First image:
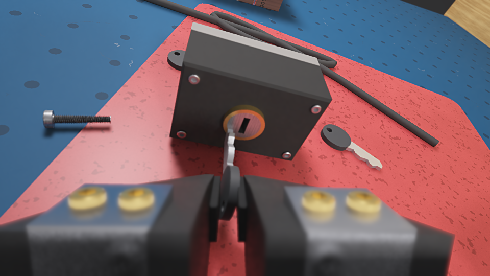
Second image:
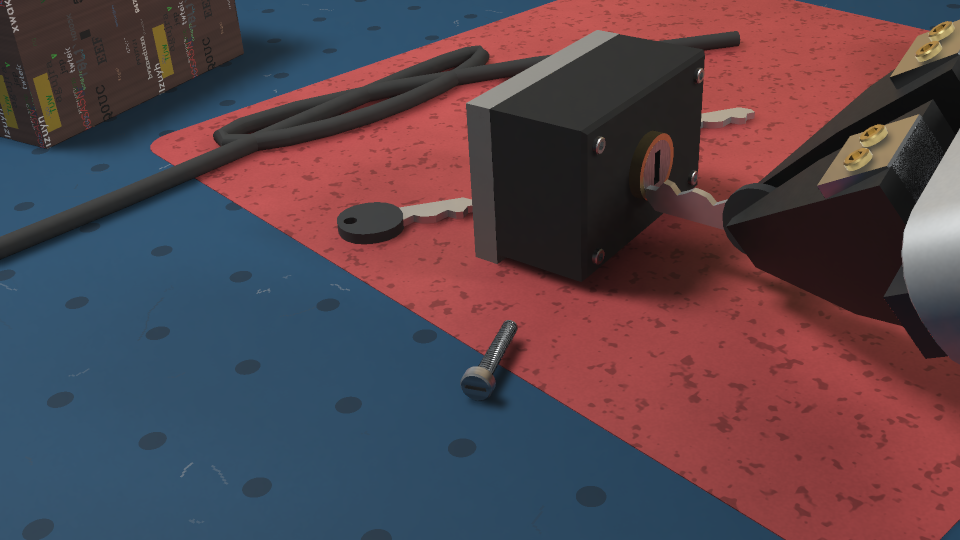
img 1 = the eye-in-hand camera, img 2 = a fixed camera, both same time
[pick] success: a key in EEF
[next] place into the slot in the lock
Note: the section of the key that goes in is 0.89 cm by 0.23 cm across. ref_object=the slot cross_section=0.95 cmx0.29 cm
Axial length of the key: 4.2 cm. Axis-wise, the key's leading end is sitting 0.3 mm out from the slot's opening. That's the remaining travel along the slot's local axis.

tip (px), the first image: x=229, y=131
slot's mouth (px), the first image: x=244, y=125
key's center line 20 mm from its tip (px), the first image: x=228, y=166
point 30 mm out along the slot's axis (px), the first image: x=245, y=182
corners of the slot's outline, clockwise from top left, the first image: x=244, y=117, x=250, y=118, x=244, y=133, x=237, y=132
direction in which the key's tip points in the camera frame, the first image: [-0.02, -0.71, 0.71]
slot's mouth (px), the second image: x=657, y=167
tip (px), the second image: x=647, y=191
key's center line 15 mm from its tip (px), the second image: x=699, y=205
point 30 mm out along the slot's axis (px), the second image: x=763, y=194
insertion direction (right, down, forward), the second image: [-0.80, -0.28, 0.53]
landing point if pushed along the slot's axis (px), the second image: x=646, y=190
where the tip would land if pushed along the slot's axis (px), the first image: x=229, y=130
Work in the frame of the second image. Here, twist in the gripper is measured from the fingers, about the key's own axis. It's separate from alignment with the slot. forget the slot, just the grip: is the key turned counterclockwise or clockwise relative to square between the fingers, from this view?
clockwise
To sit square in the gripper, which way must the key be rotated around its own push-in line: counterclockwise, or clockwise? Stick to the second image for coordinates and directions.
It must be rotated counterclockwise, by 14.3 degrees.
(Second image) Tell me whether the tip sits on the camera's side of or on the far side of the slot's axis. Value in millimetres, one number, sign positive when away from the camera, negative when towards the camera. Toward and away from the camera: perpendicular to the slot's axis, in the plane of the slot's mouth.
-2
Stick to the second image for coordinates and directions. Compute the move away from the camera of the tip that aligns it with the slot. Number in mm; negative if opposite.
2
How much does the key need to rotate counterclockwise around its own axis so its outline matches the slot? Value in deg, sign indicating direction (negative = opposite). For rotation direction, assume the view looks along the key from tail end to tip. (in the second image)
0.0
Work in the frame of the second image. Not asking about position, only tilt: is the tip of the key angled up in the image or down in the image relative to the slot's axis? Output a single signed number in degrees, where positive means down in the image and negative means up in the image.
-0.1
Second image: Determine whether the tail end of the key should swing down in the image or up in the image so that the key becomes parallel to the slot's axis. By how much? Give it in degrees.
0.1° up
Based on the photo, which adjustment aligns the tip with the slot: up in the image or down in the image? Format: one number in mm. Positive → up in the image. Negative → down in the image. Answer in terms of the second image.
7
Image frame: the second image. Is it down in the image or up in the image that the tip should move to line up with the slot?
up
